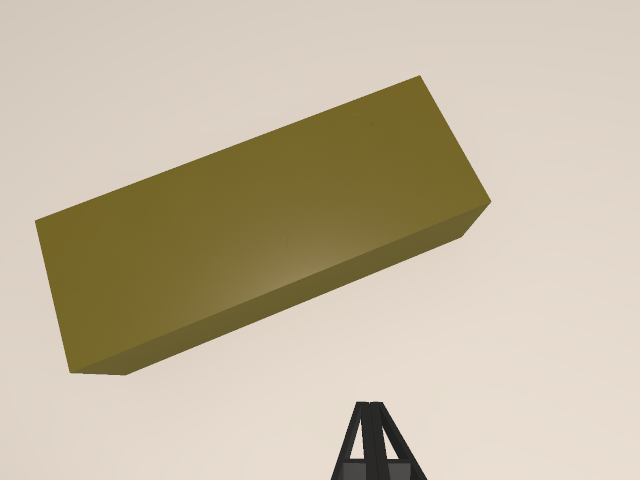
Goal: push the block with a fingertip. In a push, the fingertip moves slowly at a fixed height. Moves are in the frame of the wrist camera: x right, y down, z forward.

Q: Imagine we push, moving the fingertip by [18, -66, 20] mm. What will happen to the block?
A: It slides, and turns counterclockwise by about 10° (seen from above).

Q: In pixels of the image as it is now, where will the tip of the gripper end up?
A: [413, 209]

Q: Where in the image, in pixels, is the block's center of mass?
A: [268, 229]

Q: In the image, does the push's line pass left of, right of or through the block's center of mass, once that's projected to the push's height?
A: Right of it

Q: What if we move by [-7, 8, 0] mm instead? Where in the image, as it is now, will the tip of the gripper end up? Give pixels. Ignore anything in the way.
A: [348, 432]

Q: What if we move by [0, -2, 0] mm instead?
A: [369, 402]
